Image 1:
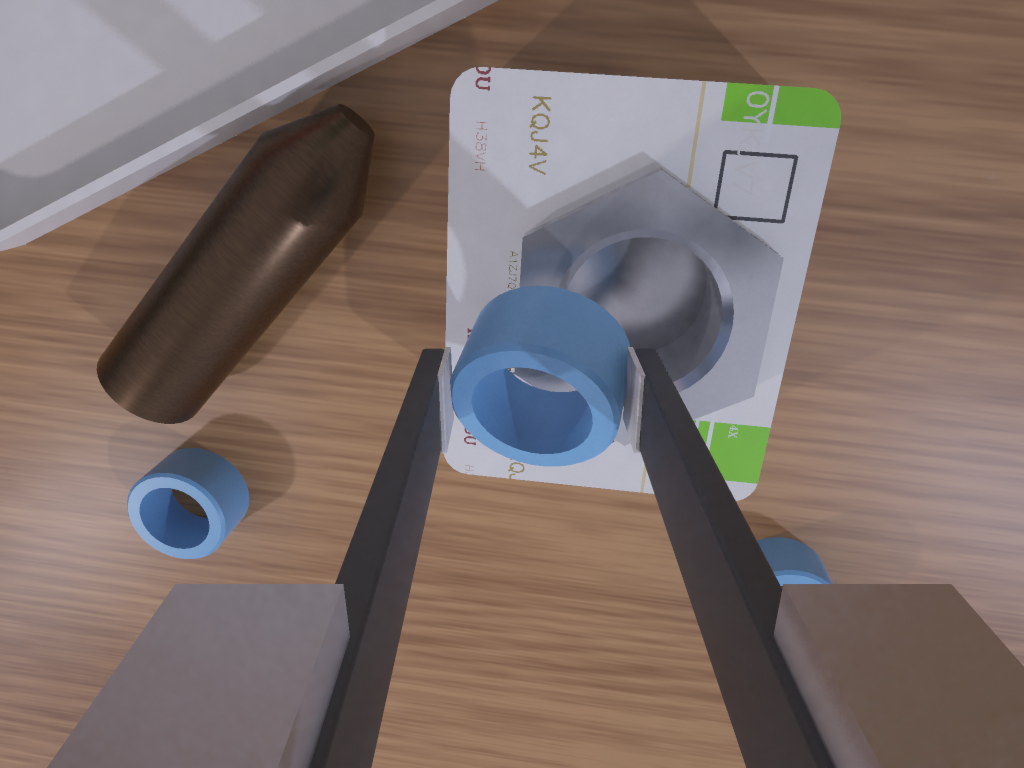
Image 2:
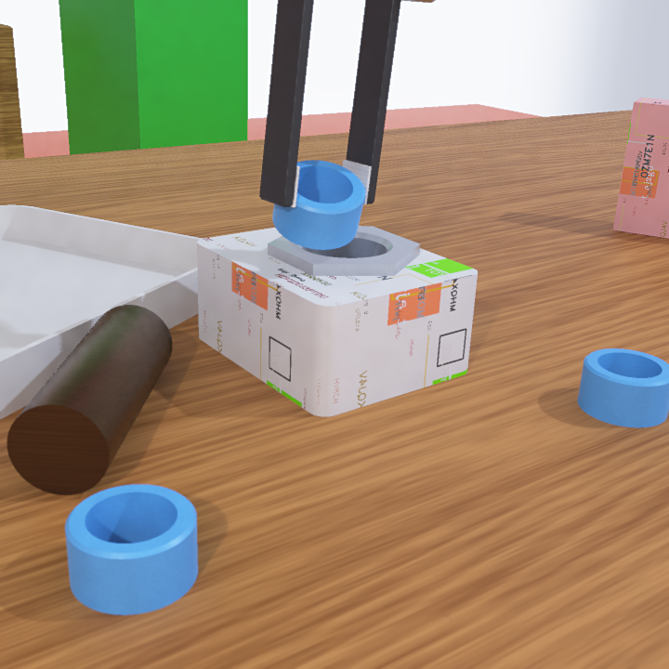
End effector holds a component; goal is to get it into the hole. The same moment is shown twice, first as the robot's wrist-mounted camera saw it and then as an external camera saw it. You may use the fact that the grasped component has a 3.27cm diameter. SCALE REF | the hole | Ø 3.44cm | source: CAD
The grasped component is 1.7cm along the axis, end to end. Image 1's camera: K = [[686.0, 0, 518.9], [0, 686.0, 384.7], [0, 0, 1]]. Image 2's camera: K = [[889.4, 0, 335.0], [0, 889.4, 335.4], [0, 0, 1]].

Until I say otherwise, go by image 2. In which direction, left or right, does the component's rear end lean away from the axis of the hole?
Right
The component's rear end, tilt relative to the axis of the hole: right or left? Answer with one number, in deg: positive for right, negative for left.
8
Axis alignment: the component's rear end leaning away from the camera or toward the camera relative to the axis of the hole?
Toward
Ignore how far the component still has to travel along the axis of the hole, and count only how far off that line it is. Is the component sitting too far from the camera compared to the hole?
No
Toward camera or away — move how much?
14.9 mm away from the camera.
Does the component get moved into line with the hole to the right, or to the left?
right
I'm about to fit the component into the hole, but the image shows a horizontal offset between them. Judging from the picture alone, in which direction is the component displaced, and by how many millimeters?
Left, 11.9 mm.
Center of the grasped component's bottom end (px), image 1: (550, 351)
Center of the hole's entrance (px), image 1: (641, 319)
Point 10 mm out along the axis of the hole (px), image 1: (644, 334)
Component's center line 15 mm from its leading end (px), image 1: (534, 404)
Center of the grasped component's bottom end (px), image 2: (315, 221)
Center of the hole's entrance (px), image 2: (344, 243)
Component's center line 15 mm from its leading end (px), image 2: (321, 189)
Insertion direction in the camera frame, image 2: [-0.04, 0.92, 0.38]
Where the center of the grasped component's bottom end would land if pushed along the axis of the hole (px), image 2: (314, 253)
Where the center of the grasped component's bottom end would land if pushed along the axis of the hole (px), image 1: (554, 331)
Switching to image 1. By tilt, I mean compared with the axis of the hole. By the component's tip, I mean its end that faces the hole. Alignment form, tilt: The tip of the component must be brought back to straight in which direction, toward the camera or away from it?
The tip must be brought back 22° away from the camera.
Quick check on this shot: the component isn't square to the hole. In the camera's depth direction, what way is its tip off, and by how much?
Toward the camera, 22°
